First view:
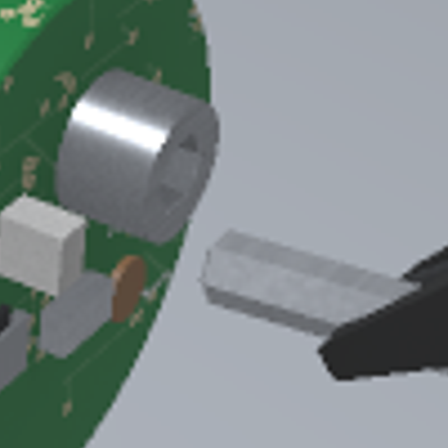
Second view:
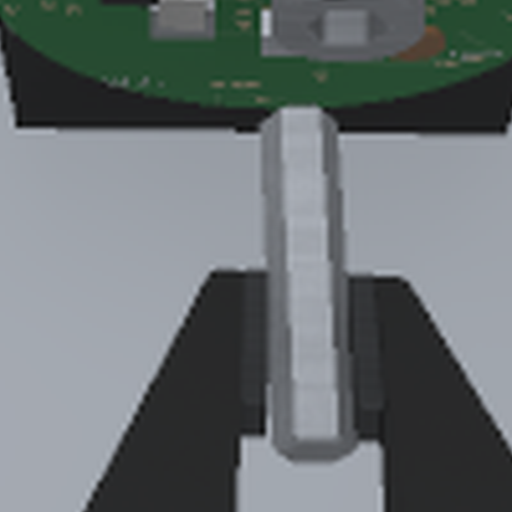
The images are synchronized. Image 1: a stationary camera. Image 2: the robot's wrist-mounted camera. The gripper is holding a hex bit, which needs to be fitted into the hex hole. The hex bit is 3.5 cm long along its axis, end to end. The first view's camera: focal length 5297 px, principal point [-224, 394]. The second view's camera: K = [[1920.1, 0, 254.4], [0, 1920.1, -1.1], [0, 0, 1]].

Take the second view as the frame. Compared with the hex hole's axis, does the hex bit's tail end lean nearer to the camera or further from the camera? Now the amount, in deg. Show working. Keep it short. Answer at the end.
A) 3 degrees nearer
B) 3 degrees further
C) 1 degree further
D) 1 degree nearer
If it were straight, the hex bit would be seen about 66° from end-on
It's seen about 63° from end-on
Its tail end leans 66 - 63 = 3° nearer to the camera, so its tip points further from the camera
Final answer: A
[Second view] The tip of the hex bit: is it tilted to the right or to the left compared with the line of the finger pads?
Left
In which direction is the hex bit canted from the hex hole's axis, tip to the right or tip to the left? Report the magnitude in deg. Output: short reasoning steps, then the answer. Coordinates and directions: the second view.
Tip at [298, 119]
30 mm back along its center line: [313, 406]
If it were straight, that would be at [300, 412]
The difference has a component of 13.1 px to the right
At about 10.68 px/mm, that's 13.1 / 10.68 = 1.2 mm
Its tail end leans asin(1.2 / 30) = 2° that way, so its tip points to the left
Final answer: Left, 2 degrees
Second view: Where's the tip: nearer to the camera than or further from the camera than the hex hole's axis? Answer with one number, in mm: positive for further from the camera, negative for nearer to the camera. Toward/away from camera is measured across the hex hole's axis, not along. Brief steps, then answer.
The second view: tip at [298, 119], hex hole at [347, 29]
The first view: tip at [215, 265], hex hole at [181, 173]
Let g be the gap along the axis, d the offset away from the second view's camera, and s the offset to the right in the second view
s ≈ -5.1 mm
In the second view it looks 9.1 mm out along the axis: 0.9 g + 0.44 d + 0.01 s = 9.1
In the first view it looks 7.6 mm across the axis (down is positive): 0.78 d - 0.62 s = 7.6
Solving: g = 7.4 mm, d = 5.7 mm
Final answer: +5.7
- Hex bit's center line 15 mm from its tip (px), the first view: [347, 304]
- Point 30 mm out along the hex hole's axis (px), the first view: [438, 270]
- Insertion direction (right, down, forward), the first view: [-0.83, -0.35, 0.43]
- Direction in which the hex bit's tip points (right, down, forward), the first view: [-0.85, -0.28, 0.44]
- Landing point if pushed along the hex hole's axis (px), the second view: [297, 53]
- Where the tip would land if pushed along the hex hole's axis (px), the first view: [153, 241]
